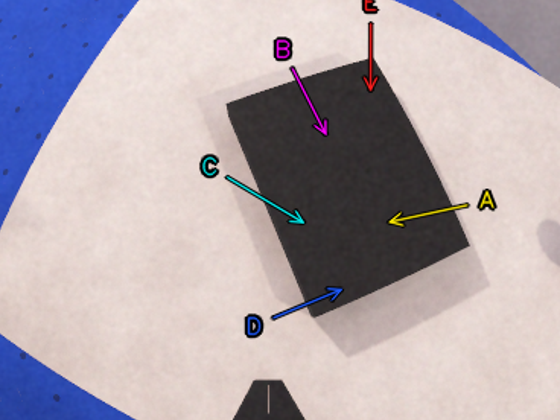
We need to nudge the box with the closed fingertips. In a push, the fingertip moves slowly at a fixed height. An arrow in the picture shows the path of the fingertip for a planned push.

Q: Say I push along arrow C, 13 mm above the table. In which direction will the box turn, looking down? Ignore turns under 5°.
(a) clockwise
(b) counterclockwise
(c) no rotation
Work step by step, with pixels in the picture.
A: The push goes from [227, 177] to [303, 222].
In the picture, it goes mostly right.
The center of mass is at [347, 176].
The push's line passes below the center of mass.
Pushing right, below the center of mass, turns it counterclockwise.
Answer: b
